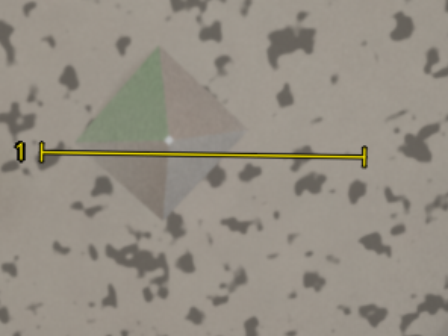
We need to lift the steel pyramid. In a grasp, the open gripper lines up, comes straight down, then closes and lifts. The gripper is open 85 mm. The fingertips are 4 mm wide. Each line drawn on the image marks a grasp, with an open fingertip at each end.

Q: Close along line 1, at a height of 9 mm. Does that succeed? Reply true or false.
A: false
